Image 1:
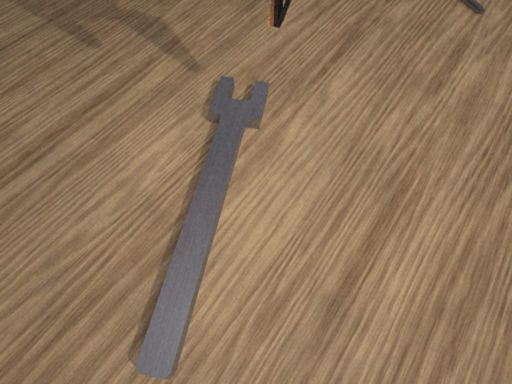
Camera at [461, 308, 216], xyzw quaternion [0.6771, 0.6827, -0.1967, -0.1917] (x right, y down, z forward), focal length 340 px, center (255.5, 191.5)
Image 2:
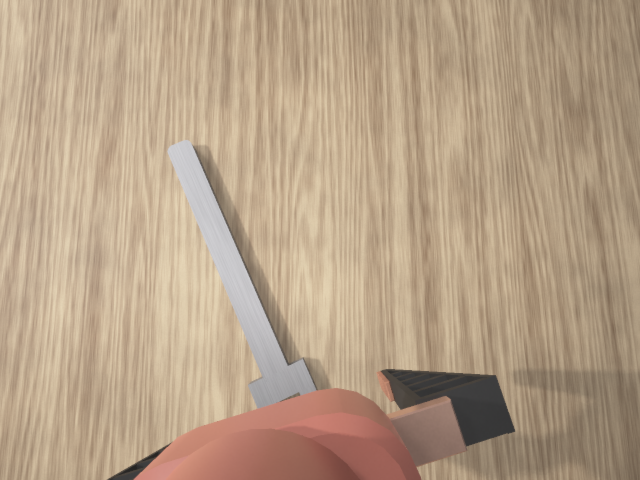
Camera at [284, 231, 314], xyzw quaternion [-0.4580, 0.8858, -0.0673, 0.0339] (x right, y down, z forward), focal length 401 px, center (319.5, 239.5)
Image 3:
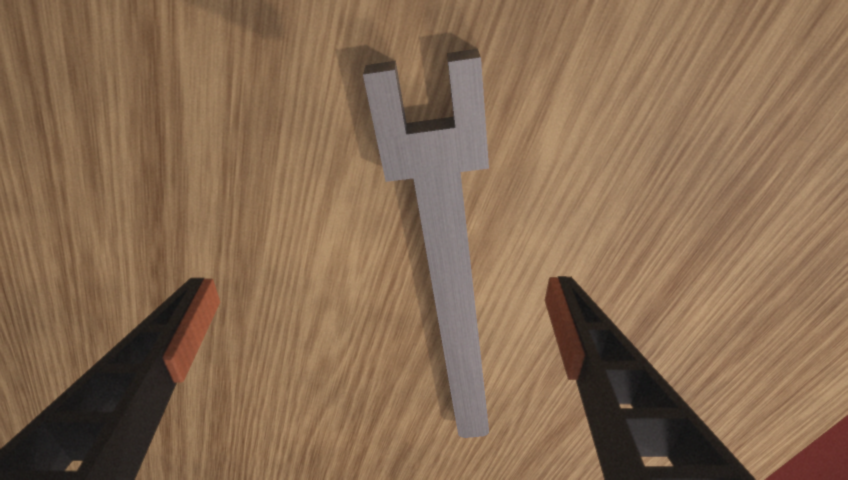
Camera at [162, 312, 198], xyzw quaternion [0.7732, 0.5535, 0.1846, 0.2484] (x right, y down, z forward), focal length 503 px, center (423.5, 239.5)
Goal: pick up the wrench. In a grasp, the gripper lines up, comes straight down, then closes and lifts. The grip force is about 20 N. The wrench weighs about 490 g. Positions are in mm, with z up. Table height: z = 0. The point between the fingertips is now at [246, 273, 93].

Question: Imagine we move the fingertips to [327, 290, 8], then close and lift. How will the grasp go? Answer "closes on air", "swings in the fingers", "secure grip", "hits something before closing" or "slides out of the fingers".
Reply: secure grip

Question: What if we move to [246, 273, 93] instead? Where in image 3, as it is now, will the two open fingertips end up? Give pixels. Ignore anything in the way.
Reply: [217, 288] and [546, 287]

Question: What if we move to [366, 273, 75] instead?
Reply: [380, 455] and [587, 454]

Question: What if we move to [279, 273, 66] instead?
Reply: [292, 304] and [547, 303]

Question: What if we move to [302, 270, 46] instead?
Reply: [322, 311] and [542, 310]

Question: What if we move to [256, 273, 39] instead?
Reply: [277, 212] and [521, 211]

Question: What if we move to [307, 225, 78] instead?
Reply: [208, 405] and [444, 403]

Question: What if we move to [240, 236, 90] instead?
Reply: [95, 299] and [412, 298]

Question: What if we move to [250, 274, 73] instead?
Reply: [246, 252] and [538, 252]
